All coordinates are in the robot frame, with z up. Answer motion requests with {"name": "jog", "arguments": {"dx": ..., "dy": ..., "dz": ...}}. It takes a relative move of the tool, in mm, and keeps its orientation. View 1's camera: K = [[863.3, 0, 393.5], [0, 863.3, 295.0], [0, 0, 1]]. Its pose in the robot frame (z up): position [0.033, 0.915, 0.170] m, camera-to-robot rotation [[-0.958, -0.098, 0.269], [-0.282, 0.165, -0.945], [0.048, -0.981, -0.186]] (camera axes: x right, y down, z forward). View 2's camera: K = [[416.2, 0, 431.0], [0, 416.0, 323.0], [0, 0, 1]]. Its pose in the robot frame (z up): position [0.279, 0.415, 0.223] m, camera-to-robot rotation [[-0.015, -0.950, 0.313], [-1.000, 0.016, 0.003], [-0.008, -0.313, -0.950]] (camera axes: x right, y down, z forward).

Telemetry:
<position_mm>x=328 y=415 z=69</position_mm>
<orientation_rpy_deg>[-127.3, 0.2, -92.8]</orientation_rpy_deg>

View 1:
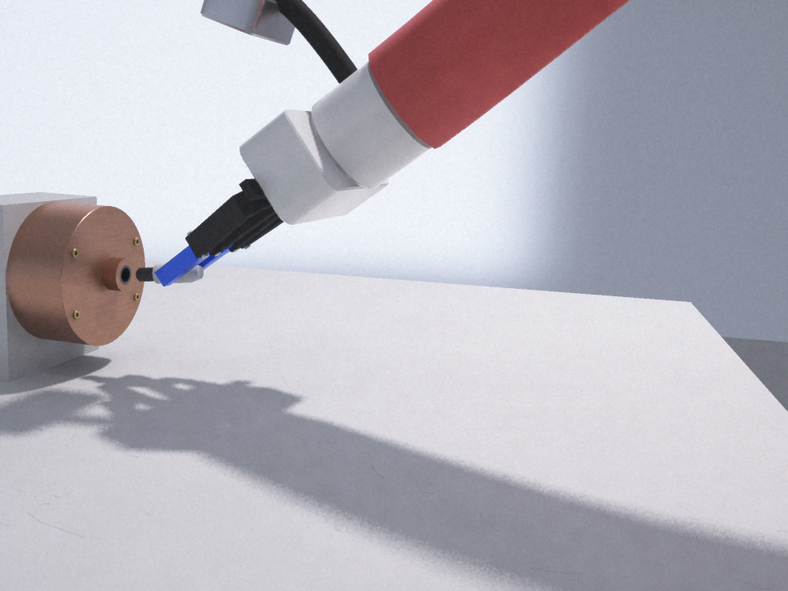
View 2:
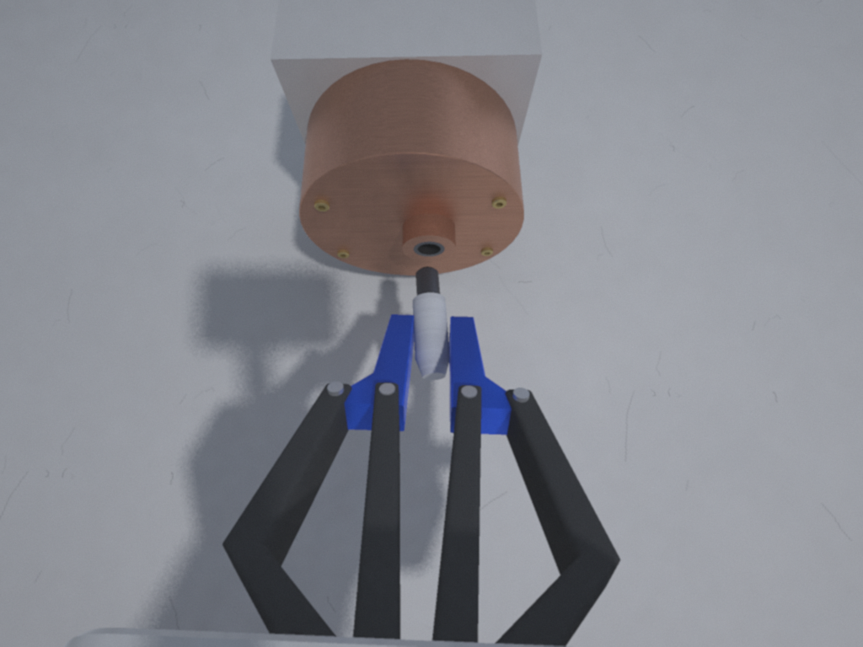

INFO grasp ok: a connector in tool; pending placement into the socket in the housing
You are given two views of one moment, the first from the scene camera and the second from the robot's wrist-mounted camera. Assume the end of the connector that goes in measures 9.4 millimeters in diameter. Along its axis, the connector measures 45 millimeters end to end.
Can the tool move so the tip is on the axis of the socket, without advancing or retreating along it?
{"name": "jog", "arguments": {"dx": 0, "dy": -1, "dz": -1}}
